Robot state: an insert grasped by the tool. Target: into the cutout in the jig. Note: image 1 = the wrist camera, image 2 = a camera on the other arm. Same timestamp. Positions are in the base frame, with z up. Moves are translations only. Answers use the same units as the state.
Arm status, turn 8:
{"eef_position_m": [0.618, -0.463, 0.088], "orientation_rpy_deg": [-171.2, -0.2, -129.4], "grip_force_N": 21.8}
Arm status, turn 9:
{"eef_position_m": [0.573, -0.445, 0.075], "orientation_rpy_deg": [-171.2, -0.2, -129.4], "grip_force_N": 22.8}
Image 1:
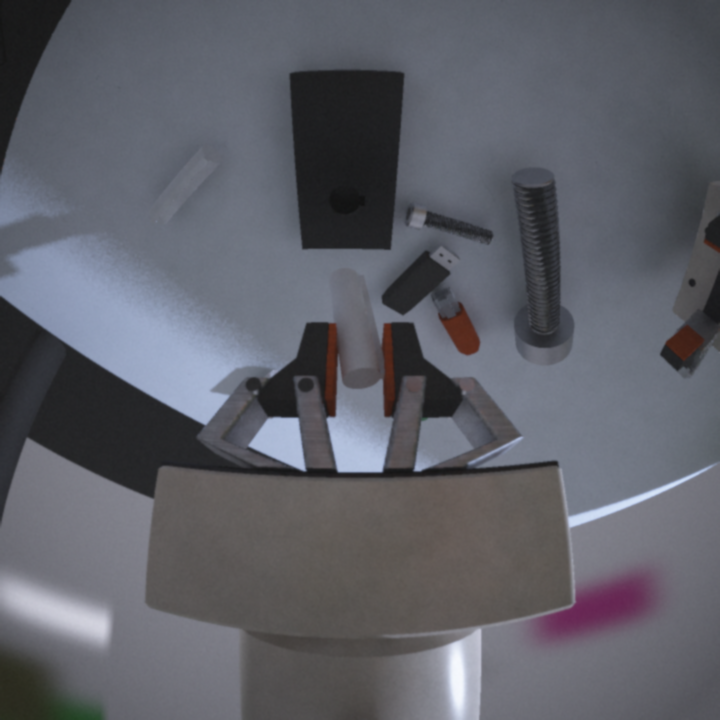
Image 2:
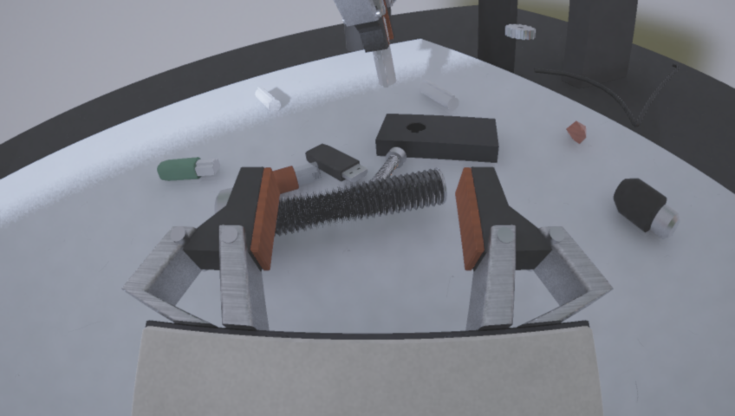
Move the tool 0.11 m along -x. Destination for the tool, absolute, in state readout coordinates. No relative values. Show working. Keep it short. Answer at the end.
Now at [0.573, -0.445, 0.075]
Move by [-0.110, 0.000, 0.000]
x: 0.573 - 0.110 = 0.463
y: -0.445 + 0.000 = -0.445
z: 0.075 + 0.000 = 0.075
Final answer: [0.463, -0.445, 0.075]
